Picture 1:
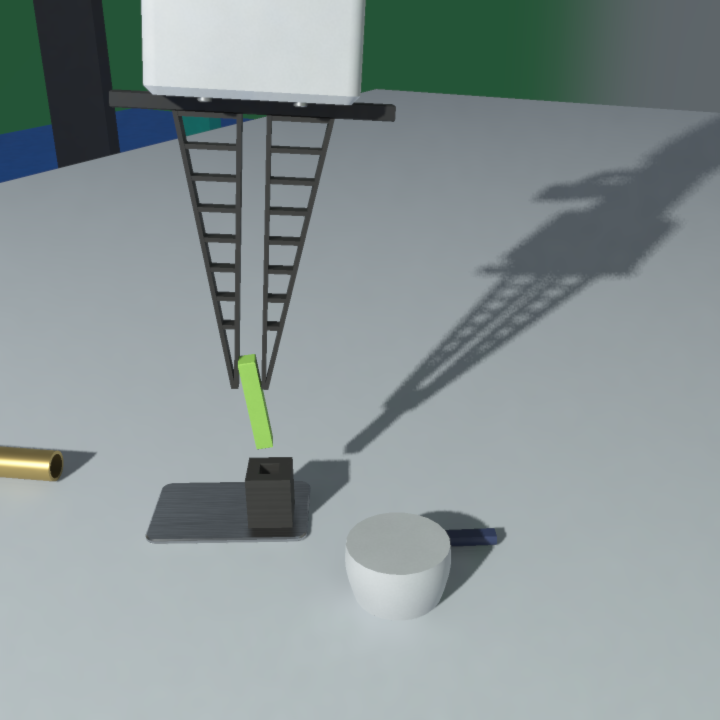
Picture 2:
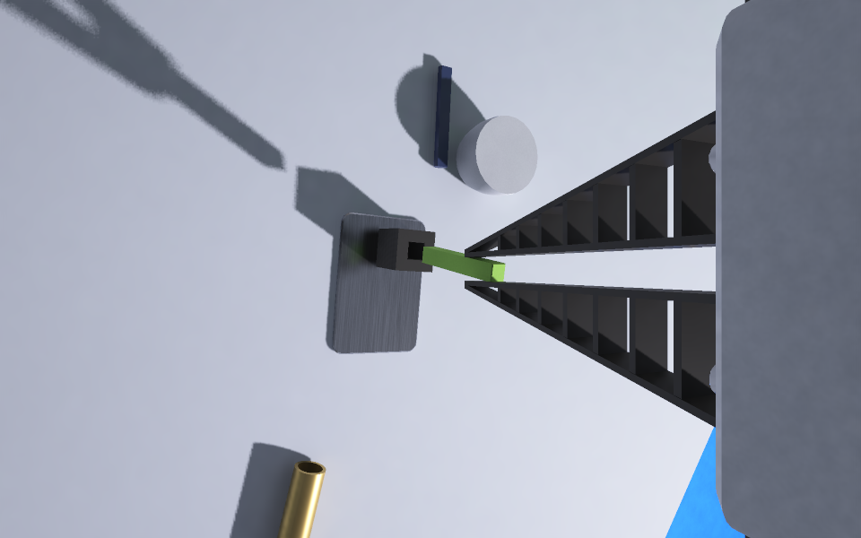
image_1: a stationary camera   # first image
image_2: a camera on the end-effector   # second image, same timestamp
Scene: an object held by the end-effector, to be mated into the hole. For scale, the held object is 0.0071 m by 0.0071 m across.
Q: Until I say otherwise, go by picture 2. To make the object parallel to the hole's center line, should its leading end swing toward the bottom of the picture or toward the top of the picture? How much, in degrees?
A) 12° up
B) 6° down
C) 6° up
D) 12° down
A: B
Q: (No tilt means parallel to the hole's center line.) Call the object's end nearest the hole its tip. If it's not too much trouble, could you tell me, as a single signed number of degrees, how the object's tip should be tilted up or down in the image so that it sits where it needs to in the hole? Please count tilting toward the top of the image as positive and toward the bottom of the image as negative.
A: -6°
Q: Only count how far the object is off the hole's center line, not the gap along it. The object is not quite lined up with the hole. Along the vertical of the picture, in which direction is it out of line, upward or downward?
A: Downward
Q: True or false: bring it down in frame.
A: False
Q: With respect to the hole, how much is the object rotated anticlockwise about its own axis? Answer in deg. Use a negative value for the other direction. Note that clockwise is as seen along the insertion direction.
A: 3
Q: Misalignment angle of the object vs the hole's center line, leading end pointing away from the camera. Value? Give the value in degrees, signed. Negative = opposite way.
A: -9
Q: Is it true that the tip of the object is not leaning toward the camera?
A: No
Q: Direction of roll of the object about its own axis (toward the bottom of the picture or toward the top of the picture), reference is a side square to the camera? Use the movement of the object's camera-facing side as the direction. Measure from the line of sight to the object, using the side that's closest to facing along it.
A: down
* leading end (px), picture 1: (265, 443)
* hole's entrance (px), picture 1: (269, 468)
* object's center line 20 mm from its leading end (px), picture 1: (257, 406)
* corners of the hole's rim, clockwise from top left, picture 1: (260, 463), (279, 463), (277, 473), (259, 473)
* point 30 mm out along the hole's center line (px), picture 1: (265, 408)
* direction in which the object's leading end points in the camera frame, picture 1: [0.11, 0.83, 0.55]
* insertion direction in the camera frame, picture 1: [0.01, 0.91, 0.41]
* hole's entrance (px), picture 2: (415, 250)
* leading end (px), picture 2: (428, 254)
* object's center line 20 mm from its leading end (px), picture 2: (457, 261)
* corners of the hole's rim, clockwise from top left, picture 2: (408, 241), (424, 242), (422, 259), (407, 258)
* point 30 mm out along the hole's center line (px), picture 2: (448, 253)
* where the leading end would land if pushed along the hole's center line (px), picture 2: (416, 253)
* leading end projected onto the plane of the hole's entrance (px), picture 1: (266, 468)
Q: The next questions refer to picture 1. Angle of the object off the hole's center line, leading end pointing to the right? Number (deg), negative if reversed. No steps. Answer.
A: 7
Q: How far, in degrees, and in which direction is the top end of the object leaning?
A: 7° to the left
